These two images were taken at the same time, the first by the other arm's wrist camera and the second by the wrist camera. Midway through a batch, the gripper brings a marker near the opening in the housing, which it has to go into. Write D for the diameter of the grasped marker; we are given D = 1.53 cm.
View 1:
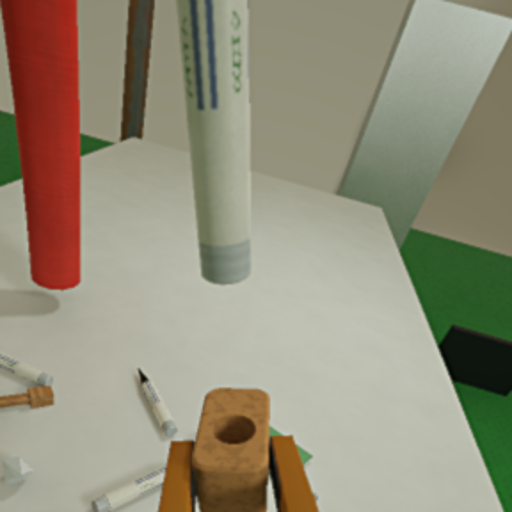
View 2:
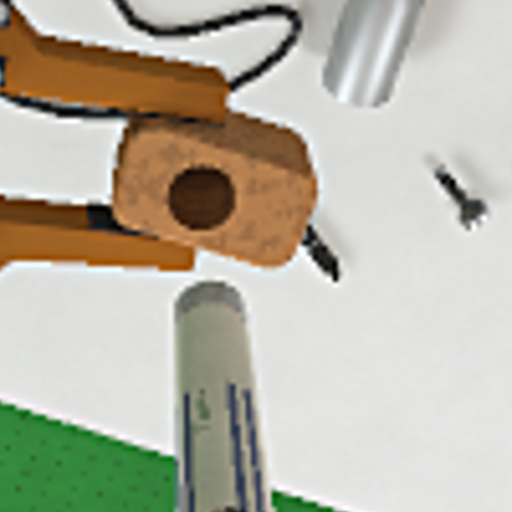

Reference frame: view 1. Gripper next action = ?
It's lined up and straight, so push it straight in.
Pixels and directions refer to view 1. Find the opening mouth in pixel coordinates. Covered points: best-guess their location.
(234, 428)
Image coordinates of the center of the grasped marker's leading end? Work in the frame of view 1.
(226, 275)
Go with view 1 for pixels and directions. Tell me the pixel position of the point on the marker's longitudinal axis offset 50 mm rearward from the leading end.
(215, 65)
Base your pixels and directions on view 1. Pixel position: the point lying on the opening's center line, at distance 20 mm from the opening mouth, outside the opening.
(232, 389)
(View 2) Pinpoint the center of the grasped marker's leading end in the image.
(210, 311)
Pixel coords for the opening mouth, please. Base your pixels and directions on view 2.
(201, 198)
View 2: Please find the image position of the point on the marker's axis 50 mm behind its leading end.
(219, 440)
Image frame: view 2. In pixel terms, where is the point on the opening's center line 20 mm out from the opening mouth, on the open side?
(203, 229)
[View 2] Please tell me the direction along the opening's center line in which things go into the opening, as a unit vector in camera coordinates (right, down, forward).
[-0.02, -0.53, 0.85]
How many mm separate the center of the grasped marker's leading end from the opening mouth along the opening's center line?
63.6 mm
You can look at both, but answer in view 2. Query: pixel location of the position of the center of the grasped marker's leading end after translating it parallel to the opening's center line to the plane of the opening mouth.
(201, 198)
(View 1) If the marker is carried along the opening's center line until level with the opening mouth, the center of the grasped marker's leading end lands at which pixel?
(234, 428)
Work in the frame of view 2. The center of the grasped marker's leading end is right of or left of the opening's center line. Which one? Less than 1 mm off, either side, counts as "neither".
neither
